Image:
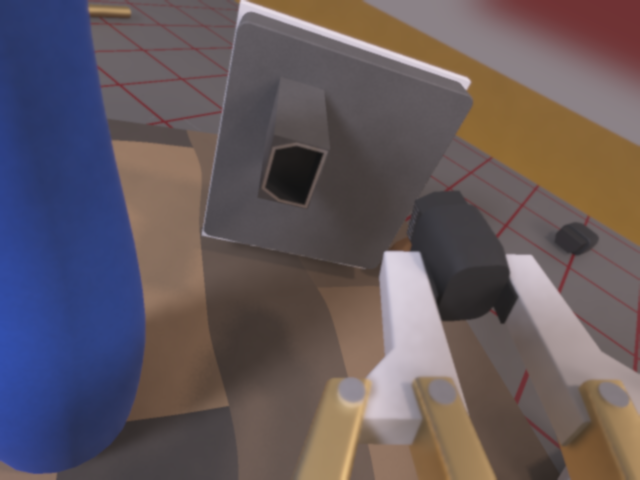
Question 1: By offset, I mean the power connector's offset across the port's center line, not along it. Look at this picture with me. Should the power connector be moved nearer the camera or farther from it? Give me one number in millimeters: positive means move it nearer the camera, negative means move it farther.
+19.6 mm
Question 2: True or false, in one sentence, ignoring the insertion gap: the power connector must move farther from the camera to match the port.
False, it must not move farther from the camera.
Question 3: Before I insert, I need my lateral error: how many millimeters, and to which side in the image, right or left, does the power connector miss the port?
35.6 mm, right
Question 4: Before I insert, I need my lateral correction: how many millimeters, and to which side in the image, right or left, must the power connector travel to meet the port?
35.6 mm, left
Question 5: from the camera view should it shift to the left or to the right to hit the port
to the left
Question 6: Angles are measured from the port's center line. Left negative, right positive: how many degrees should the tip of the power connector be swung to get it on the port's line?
5°
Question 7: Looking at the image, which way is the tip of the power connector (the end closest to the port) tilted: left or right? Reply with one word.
left
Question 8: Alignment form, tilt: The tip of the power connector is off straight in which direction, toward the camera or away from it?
The tip is off straight by 3° toward the camera.
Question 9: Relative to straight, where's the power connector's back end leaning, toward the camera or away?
It's leaning away from the camera.
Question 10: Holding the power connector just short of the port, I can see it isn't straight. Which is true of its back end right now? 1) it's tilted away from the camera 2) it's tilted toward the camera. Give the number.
1
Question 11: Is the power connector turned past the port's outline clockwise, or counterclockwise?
counterclockwise
